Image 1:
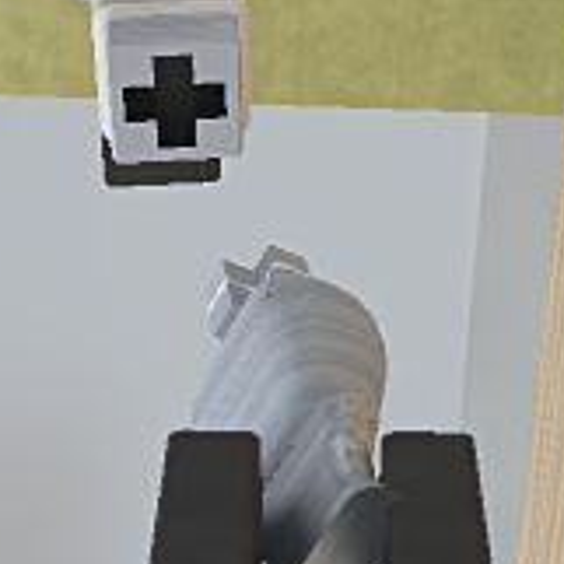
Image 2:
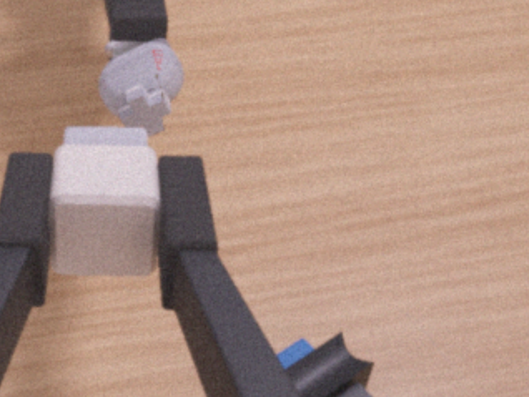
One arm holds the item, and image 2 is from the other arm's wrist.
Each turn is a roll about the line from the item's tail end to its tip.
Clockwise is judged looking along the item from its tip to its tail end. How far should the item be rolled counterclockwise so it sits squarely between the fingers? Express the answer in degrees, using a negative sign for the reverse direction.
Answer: -29
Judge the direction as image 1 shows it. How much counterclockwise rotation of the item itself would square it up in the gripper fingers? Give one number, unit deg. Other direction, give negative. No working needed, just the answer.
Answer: 29
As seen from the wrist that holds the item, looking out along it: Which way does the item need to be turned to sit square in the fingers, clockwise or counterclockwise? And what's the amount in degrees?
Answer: counterclockwise, 29°
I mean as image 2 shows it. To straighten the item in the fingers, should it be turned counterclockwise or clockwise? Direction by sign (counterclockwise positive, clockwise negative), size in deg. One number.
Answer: -29
